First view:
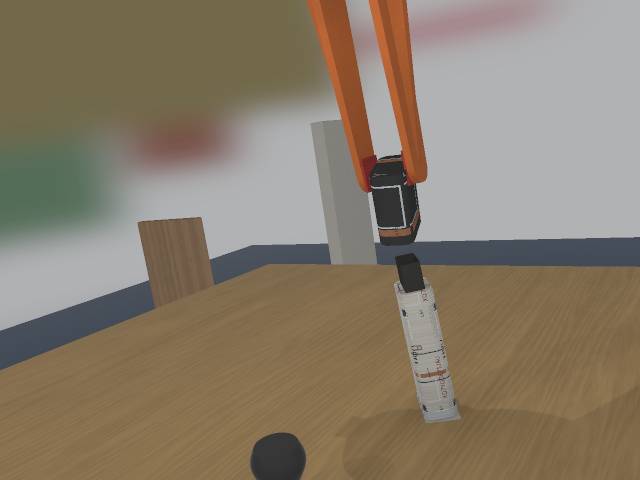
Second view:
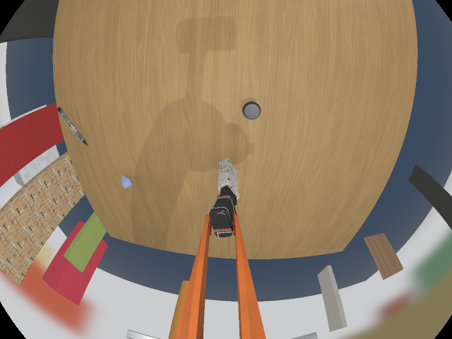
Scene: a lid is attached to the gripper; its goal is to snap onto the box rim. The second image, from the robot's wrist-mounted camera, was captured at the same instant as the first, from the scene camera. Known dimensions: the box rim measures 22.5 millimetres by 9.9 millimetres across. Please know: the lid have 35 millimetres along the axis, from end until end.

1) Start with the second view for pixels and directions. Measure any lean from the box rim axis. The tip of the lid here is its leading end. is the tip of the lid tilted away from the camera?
yes

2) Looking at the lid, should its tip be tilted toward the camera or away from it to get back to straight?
toward

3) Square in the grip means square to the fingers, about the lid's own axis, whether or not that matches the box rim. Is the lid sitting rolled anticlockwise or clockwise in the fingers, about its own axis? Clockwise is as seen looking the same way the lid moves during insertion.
Anticlockwise

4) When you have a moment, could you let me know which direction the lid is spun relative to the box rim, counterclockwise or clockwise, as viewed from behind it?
Clockwise

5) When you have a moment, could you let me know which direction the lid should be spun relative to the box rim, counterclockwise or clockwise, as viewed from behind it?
Counterclockwise

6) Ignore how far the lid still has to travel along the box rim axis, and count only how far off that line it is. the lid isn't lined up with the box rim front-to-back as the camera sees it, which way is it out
forward, toward the camera

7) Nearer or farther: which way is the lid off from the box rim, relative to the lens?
Nearer

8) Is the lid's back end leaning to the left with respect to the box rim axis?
Yes

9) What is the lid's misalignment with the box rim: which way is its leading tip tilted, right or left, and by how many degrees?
Right, 9.3 degrees
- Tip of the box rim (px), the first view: [406, 259]
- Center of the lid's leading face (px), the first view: [401, 231]
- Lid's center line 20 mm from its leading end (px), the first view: [395, 194]
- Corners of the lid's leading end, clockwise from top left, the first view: [390, 220], [422, 218], [413, 245], [378, 246]
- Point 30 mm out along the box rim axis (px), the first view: [394, 200]
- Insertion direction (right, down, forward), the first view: [0.23, 0.96, 0.16]
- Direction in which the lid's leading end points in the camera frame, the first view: [0.20, 0.89, 0.41]
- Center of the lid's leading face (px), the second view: [227, 206]
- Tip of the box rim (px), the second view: [228, 200]
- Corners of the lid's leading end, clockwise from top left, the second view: [216, 194], [231, 192], [237, 216], [222, 218]
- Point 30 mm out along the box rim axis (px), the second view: [229, 218]
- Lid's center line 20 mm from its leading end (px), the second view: [223, 216]
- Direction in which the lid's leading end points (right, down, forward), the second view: [0.15, -0.27, 0.95]
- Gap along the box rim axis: 14.9 mm
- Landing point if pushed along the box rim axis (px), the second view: [227, 197]
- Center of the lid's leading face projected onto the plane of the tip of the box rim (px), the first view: [407, 260]
